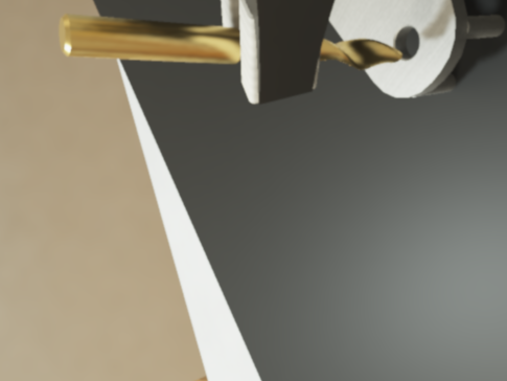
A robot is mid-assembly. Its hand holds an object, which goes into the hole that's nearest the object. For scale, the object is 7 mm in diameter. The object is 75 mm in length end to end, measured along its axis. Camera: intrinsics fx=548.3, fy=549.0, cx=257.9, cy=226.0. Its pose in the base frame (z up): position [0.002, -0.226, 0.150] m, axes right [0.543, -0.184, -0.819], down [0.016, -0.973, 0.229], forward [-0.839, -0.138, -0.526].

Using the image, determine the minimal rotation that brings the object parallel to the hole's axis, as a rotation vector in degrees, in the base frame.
[7, 4, 0]
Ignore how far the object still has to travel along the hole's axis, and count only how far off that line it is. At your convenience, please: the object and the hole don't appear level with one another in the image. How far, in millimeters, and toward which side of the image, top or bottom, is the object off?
Toward the bottom, 2.8 mm
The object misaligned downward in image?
Yes
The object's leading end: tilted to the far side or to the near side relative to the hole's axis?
Near side
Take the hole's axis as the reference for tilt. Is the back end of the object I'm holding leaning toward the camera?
No.
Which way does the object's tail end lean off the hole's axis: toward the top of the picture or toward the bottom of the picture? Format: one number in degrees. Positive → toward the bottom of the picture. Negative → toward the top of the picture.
-7
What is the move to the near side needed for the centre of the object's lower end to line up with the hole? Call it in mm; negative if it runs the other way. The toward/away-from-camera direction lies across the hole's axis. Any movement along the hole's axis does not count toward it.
-3.0
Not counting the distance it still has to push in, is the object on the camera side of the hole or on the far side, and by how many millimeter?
On the camera side, 3.0 mm.
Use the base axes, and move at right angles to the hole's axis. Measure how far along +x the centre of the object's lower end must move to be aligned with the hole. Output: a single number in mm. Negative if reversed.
-2.4
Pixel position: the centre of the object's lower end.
[391, 56]
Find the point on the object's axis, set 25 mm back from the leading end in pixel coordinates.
[303, 50]
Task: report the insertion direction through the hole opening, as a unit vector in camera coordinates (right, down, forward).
[0.82, -0.23, 0.53]
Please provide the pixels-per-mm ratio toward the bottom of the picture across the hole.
4.3
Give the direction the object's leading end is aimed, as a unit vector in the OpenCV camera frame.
[0.87, -0.10, 0.48]
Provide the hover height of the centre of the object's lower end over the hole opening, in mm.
8.5
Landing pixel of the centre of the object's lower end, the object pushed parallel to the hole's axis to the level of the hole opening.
[415, 53]
